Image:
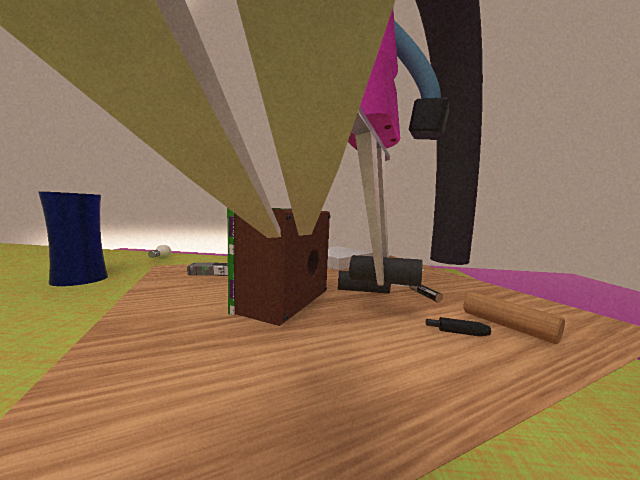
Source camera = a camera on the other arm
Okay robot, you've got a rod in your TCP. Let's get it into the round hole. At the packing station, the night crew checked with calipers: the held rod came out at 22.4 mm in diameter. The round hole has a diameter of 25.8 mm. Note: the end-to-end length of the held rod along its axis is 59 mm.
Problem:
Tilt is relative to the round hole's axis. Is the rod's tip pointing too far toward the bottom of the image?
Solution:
Yes
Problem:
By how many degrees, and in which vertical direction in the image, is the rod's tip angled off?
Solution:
2.9° down
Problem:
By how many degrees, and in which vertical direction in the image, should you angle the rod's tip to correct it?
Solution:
2.9° up
